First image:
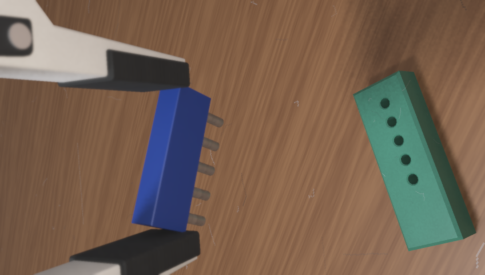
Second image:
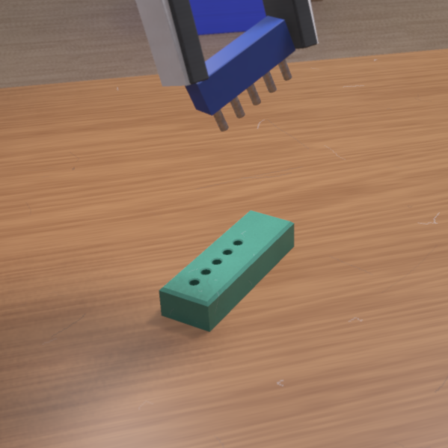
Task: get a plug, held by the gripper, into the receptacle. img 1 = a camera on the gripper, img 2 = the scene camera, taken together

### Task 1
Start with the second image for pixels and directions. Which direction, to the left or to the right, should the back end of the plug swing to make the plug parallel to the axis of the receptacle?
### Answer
Right

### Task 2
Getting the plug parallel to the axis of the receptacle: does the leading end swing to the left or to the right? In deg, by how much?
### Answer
18.2° left

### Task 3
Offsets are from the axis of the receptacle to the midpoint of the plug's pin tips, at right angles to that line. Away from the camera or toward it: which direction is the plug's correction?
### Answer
Away from the camera.

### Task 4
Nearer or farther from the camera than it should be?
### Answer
nearer

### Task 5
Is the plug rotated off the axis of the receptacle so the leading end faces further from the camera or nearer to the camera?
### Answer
Further

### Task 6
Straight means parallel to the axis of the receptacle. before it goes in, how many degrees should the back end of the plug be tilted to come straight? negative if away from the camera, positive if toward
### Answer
-7.5°

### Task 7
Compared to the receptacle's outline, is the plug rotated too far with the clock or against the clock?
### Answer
with

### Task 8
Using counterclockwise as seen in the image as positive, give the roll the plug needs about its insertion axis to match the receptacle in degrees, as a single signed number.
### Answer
18.6
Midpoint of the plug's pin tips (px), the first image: (211, 170)
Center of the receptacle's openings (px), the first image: (398, 140)
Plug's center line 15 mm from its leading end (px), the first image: (177, 159)
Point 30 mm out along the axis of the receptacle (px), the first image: (356, 145)
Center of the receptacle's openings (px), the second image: (216, 261)
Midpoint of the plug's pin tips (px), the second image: (257, 102)
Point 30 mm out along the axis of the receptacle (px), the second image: (212, 198)
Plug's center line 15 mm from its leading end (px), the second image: (242, 68)
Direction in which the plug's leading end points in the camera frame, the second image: [0.25, 0.75, 0.61]
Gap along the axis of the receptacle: 0.0777 m
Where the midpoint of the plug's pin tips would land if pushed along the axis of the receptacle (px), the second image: (262, 280)
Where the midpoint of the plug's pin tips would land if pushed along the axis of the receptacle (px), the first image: (348, 153)
